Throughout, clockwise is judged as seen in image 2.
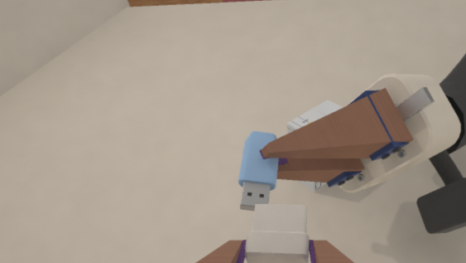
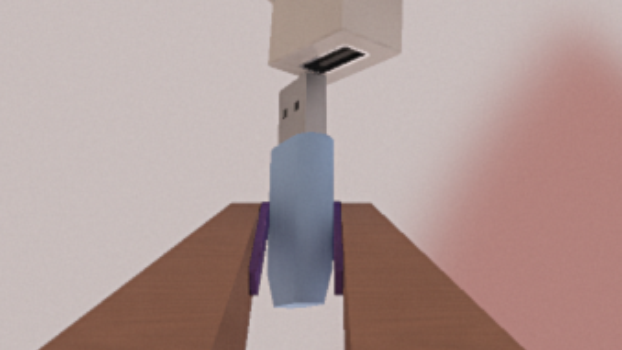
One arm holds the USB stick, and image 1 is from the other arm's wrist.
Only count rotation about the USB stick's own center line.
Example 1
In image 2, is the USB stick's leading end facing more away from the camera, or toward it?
away

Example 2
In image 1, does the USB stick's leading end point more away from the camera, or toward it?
toward

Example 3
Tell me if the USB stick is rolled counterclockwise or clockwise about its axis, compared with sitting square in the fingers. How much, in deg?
clockwise, 27.2 deg
